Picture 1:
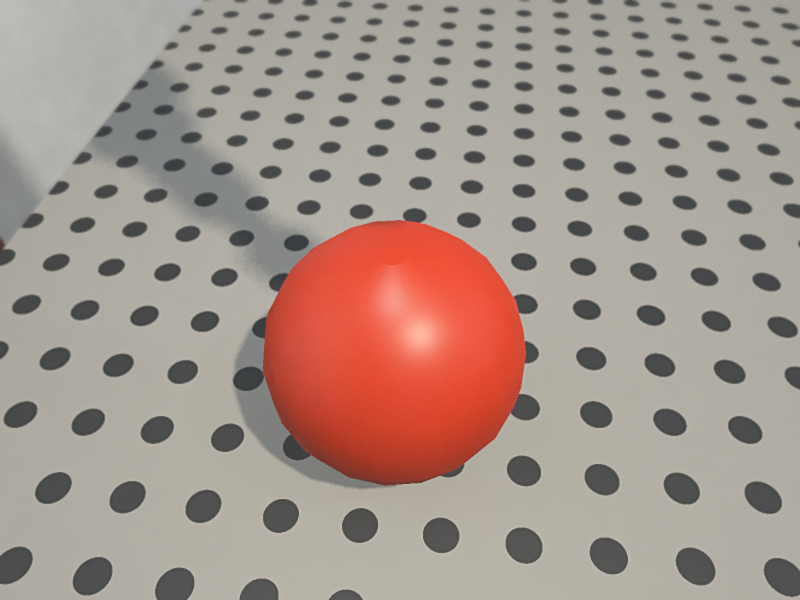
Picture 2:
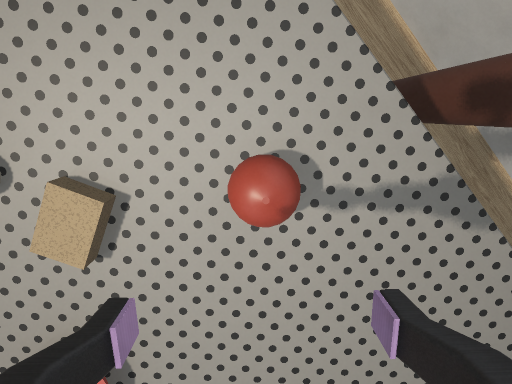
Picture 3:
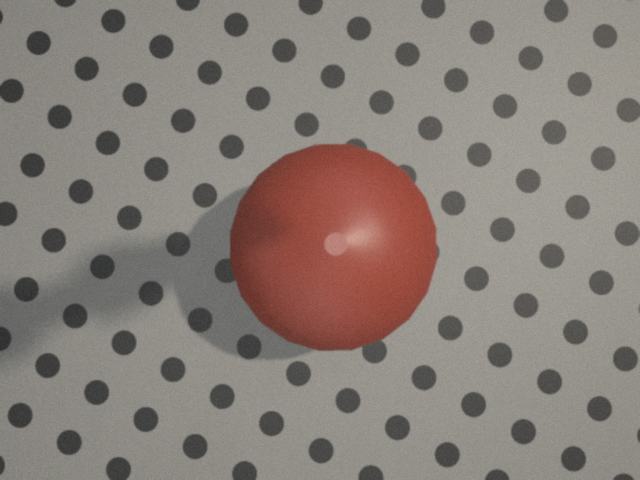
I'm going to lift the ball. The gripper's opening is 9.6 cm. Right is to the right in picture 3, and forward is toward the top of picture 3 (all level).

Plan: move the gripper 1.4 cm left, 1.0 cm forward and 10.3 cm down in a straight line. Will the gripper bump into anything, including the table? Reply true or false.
false
